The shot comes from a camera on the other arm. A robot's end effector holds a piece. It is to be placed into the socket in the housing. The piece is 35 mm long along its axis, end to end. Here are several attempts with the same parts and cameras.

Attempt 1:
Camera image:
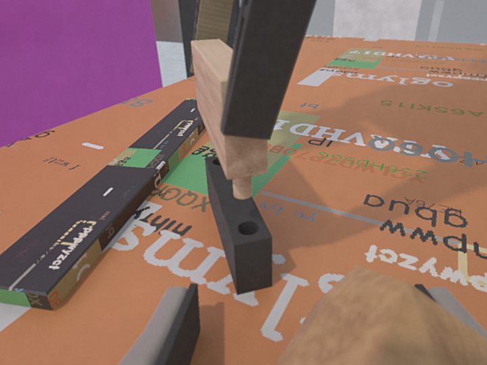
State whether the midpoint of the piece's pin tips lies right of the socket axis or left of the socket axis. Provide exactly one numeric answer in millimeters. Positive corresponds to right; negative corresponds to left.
-1.0

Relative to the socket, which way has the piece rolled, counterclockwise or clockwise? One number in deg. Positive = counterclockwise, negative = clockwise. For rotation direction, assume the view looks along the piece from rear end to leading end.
0.0
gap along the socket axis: 9.6 mm

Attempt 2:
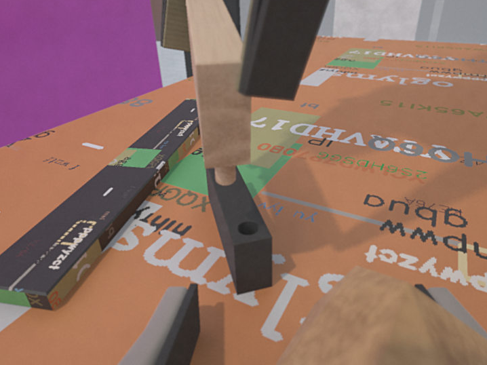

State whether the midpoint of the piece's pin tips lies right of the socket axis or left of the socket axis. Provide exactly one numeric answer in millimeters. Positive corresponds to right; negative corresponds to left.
-3.7

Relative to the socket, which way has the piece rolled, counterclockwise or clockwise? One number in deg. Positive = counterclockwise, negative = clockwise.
-4.7
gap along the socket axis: 21.0 mm

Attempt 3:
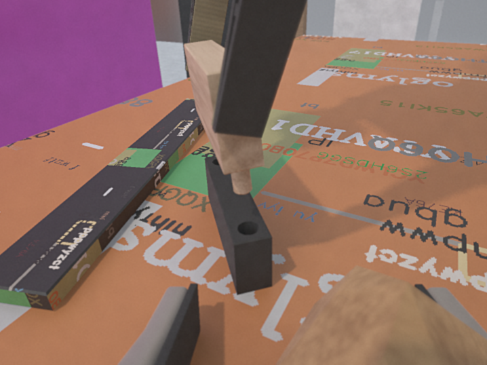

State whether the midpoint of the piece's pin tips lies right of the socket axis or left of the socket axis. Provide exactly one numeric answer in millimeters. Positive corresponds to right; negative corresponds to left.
-0.8

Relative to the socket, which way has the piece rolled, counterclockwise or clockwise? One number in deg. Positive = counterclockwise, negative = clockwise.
0.0
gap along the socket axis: 10.2 mm

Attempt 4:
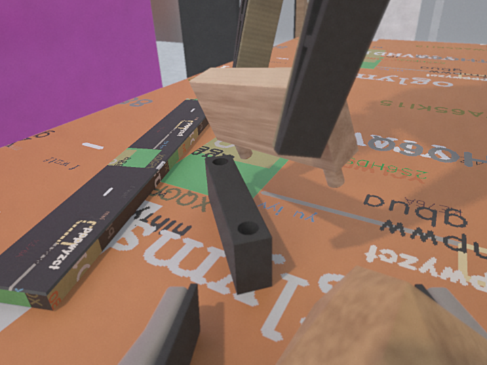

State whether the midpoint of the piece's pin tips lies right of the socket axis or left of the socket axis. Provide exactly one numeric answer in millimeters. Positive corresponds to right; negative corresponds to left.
+18.8

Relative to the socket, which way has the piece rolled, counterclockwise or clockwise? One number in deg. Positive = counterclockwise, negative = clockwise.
+26.1
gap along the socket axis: 5.5 mm

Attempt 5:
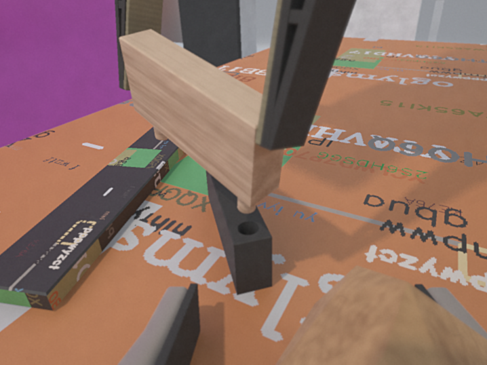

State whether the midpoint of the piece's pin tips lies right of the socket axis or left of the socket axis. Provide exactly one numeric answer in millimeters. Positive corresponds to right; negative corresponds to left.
-9.8

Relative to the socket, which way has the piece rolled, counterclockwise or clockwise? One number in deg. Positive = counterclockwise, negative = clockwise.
+28.3
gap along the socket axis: 10.0 mm

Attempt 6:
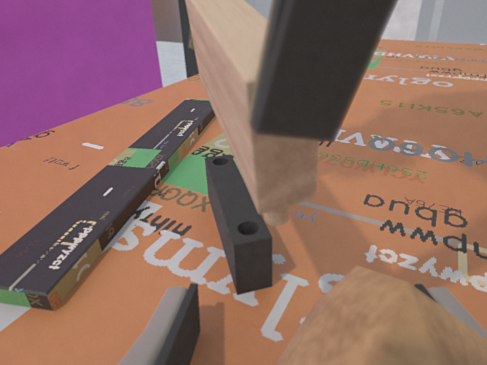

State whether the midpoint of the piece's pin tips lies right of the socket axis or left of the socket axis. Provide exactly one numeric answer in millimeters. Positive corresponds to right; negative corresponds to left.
+5.0

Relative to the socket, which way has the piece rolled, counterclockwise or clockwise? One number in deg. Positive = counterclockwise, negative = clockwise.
+1.1
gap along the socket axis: 23.5 mm

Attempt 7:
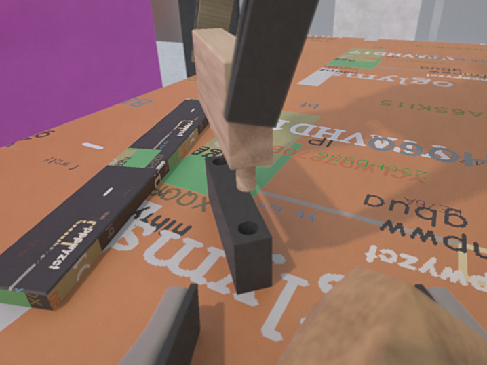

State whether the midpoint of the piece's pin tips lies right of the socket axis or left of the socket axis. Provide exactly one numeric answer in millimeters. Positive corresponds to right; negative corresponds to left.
0.0

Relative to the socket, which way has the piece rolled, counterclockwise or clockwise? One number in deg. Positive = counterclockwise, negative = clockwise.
0.0
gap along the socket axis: 13.7 mm

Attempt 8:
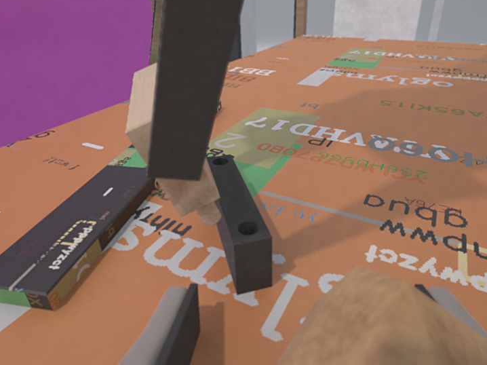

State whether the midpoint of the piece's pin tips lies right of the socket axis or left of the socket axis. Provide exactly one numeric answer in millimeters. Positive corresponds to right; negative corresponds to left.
-9.8

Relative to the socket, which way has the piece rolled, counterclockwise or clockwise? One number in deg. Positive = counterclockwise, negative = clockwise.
0.0
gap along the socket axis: 4.7 mm
